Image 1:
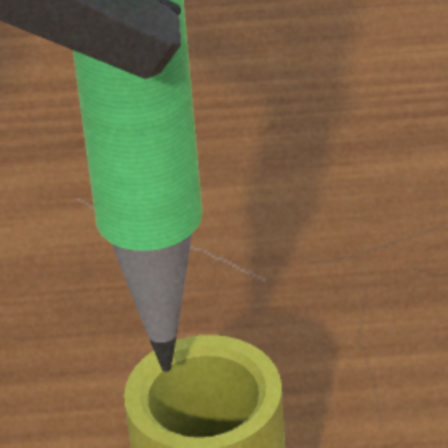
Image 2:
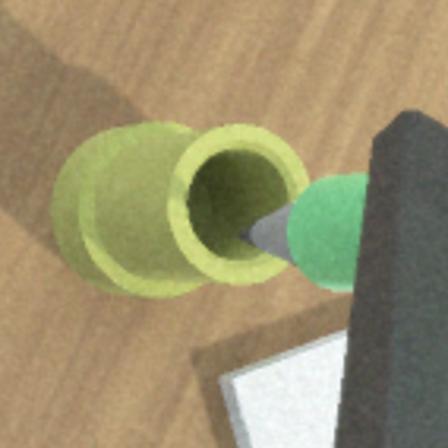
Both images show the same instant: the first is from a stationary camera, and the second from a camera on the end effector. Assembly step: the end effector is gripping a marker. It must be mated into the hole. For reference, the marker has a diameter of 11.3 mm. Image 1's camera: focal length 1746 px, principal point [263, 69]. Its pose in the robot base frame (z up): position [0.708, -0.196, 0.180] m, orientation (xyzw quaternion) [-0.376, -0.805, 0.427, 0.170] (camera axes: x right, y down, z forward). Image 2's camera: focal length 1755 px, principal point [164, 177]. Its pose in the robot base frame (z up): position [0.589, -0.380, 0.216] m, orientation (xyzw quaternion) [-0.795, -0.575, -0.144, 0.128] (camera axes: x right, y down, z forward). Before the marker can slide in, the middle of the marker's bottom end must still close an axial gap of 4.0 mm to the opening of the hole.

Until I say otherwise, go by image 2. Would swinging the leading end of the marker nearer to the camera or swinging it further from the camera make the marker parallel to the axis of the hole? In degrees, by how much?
0°
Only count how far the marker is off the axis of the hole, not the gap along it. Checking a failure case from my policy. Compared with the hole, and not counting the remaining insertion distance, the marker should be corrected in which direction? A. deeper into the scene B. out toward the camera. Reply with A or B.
A
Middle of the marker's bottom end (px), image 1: [166, 368]
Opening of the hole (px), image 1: [202, 390]
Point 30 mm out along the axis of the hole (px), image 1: [183, 186]
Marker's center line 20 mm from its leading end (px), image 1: [151, 233]
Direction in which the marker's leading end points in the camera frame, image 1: [0.05, 0.81, 0.58]
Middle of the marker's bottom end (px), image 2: [243, 235]
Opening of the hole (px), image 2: [241, 204]
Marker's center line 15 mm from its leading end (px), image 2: [304, 233]
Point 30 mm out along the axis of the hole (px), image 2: [370, 196]
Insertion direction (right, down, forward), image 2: [-0.38, 0.04, 0.93]
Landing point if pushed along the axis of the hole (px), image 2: [228, 235]
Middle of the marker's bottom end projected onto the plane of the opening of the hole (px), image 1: [169, 393]
